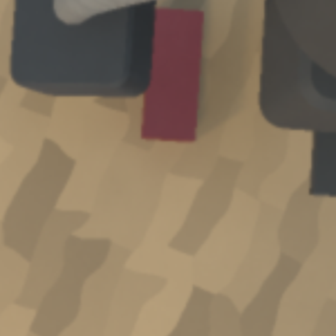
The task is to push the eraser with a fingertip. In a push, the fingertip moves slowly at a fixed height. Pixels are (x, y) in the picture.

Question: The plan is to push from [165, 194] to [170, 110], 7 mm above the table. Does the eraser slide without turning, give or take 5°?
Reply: Yes.
